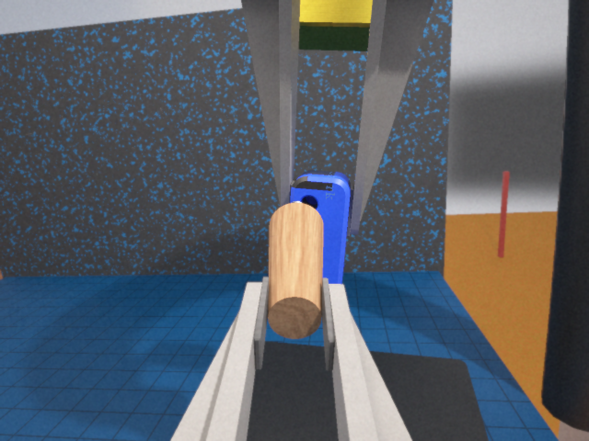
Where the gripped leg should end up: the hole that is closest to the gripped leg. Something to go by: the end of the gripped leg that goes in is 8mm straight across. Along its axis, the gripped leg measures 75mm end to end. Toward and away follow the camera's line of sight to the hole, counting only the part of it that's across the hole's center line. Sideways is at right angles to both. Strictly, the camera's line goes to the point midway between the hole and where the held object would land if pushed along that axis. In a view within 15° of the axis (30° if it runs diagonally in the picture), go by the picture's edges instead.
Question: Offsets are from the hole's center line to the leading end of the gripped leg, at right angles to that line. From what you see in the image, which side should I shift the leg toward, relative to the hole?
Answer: The right

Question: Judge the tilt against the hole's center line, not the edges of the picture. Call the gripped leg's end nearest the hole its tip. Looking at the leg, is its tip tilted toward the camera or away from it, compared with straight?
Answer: toward

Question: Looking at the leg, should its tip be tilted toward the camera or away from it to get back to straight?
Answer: away

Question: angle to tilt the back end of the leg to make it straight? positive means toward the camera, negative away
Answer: +4°

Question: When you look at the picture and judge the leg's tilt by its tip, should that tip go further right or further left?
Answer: The tip should go further right.

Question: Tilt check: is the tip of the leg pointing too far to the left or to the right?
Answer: left
